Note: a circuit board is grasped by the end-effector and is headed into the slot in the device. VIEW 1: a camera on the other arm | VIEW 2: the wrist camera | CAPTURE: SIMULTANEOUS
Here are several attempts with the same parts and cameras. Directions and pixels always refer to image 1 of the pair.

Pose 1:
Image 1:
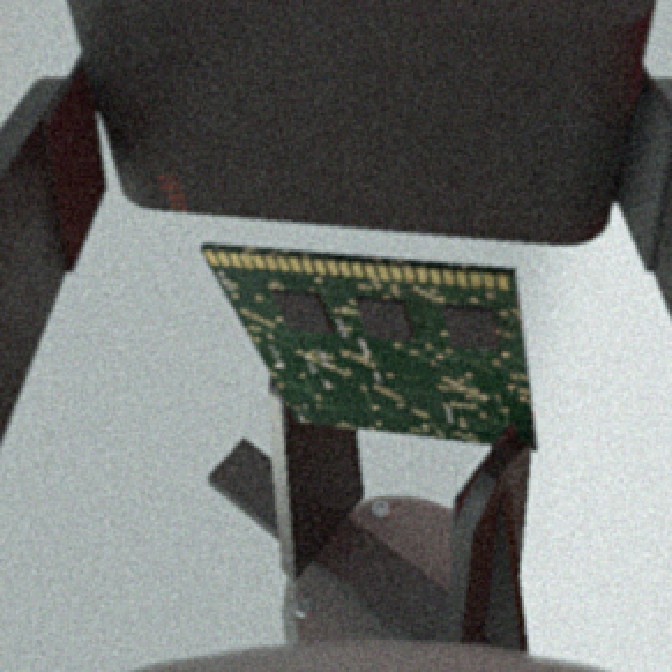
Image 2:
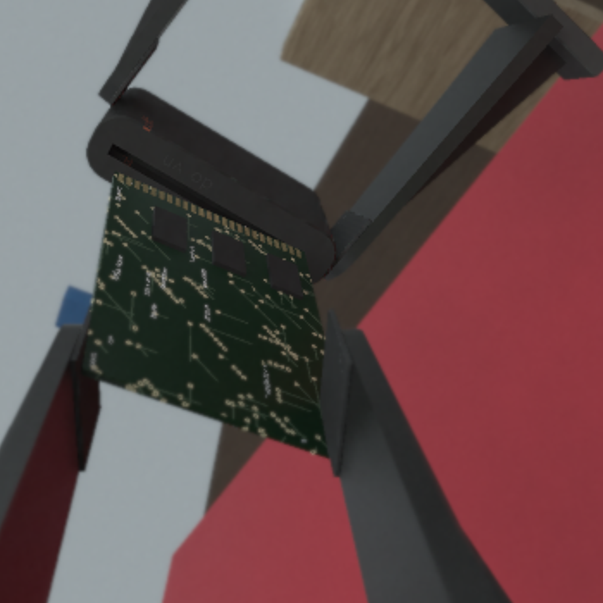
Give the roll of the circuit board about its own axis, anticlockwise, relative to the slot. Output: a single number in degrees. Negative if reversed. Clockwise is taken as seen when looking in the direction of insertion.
4
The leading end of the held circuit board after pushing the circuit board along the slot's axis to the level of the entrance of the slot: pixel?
[347, 194]
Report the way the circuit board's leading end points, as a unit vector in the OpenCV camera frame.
[-0.19, -0.65, -0.74]

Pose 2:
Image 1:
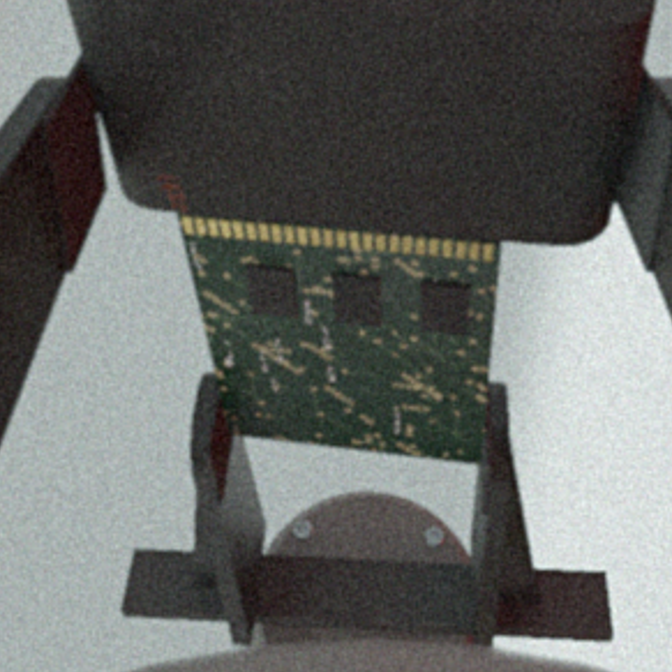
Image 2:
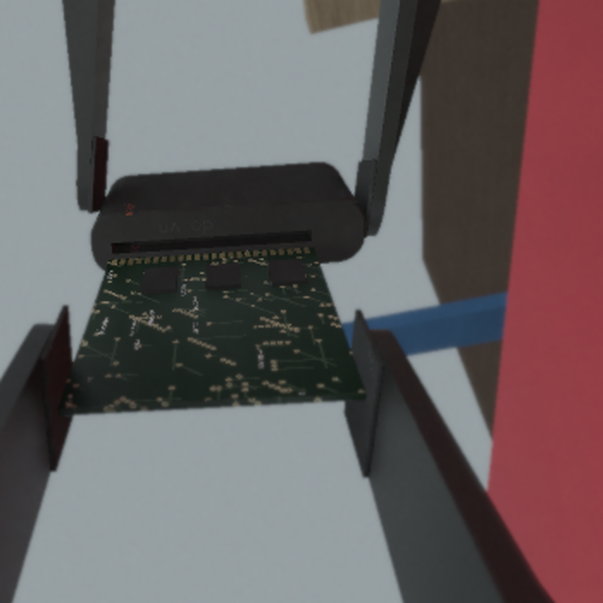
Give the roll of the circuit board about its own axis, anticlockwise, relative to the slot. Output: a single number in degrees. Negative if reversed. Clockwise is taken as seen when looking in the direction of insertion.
0
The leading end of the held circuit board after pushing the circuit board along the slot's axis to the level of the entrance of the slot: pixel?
[333, 180]
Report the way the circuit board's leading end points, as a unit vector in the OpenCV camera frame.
[-0.04, -0.74, -0.67]

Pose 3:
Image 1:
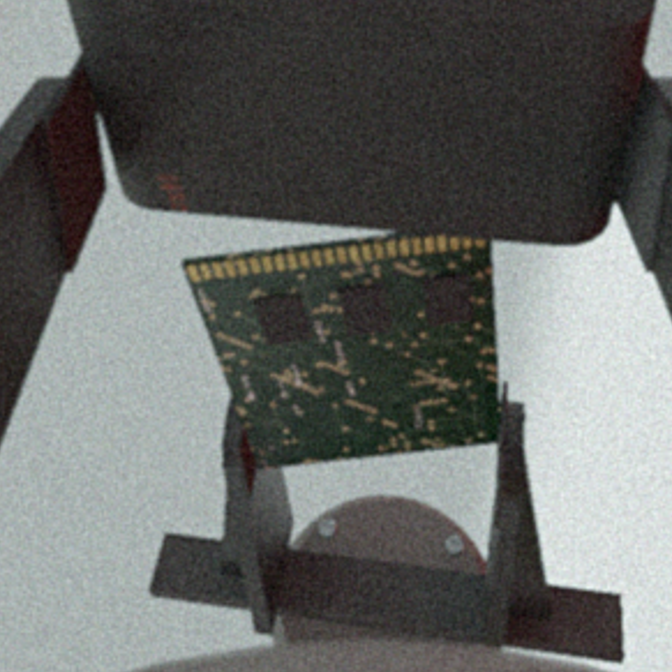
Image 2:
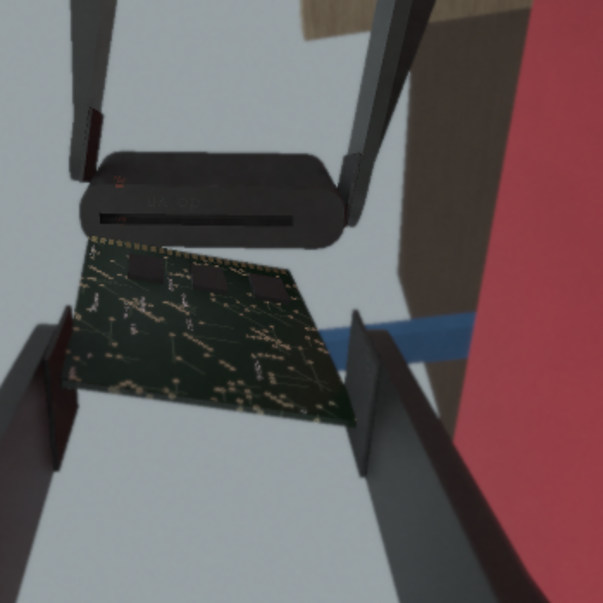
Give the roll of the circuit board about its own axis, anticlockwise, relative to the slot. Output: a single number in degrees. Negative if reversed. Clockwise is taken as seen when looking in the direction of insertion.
-11
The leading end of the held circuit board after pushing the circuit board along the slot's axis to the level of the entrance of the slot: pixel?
[328, 164]
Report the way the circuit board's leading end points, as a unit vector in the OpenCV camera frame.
[-0.13, -0.74, -0.66]

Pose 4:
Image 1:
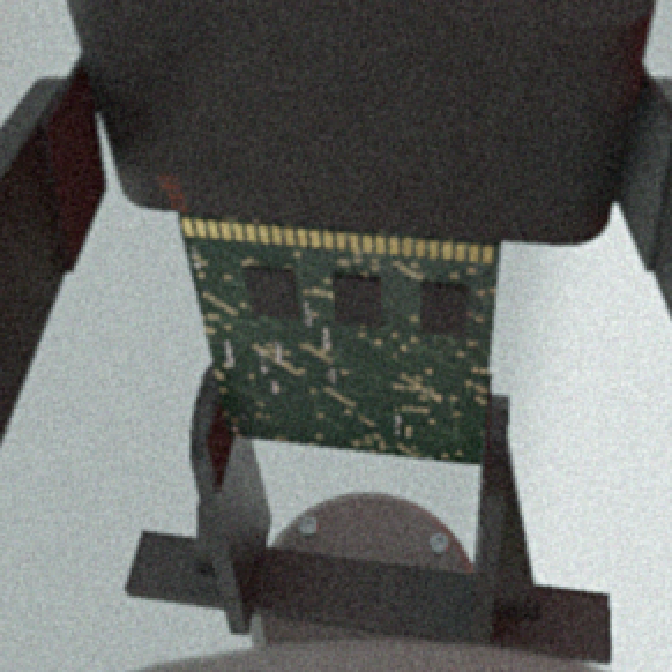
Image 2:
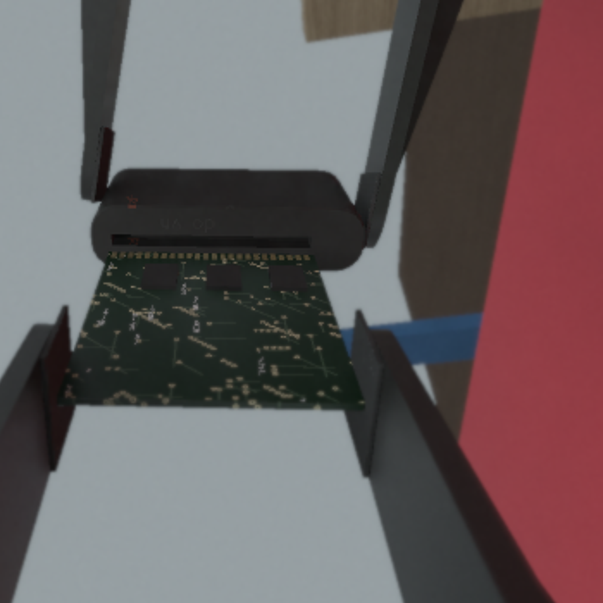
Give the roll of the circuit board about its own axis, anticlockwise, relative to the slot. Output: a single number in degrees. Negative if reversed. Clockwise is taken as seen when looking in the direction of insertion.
0
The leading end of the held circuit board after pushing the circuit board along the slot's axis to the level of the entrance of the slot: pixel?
[332, 179]
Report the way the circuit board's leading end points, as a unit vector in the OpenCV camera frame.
[-0.04, -0.74, -0.67]

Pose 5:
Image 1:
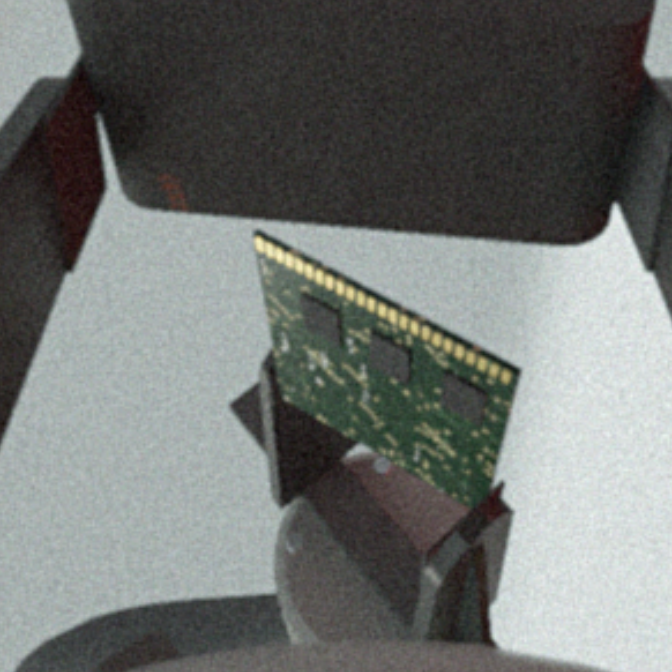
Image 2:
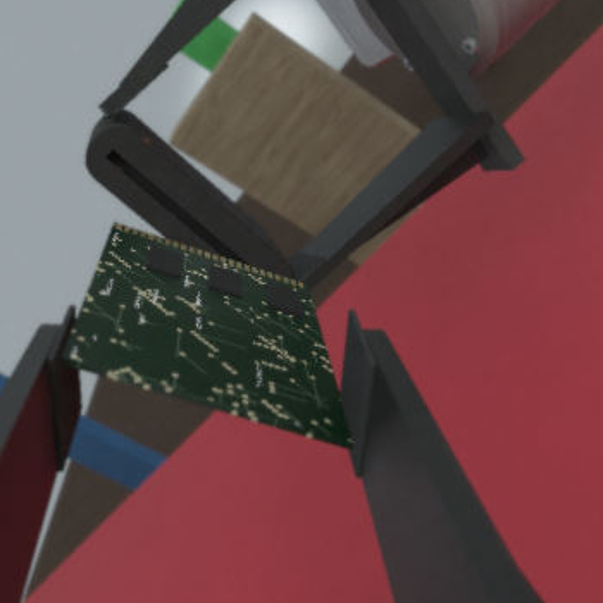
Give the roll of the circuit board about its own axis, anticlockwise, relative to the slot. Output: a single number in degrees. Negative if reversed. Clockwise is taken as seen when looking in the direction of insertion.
23
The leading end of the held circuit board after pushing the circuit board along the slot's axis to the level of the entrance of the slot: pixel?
[376, 186]
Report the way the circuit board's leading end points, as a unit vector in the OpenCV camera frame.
[-0.02, -0.64, -0.76]

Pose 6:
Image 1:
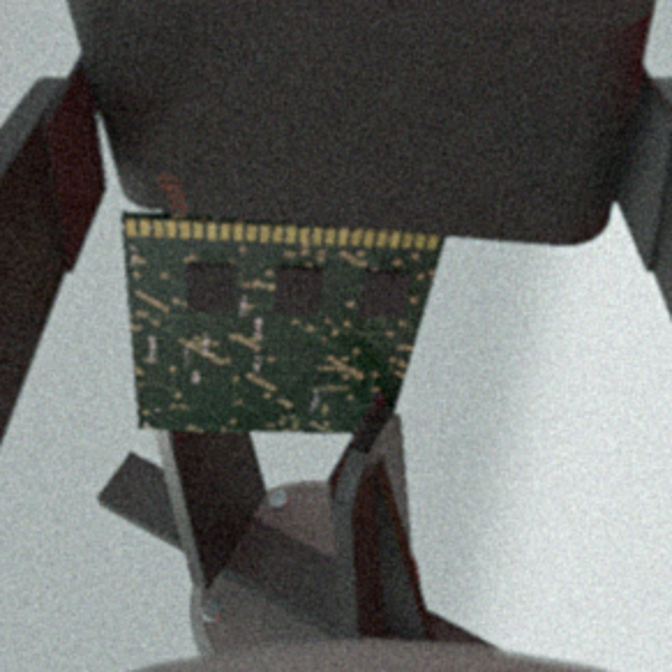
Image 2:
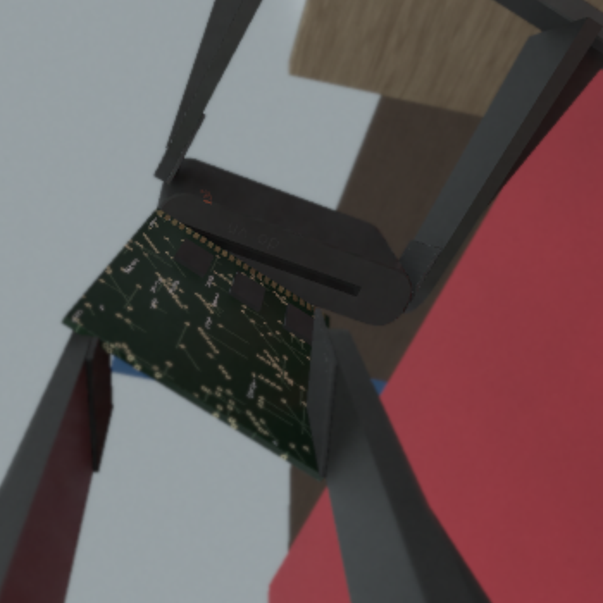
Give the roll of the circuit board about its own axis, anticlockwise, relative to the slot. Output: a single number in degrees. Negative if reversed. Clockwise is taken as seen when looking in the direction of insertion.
-10
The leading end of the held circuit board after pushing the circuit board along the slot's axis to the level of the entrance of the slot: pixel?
[281, 175]
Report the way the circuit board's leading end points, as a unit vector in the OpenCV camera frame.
[0.11, -0.71, -0.70]
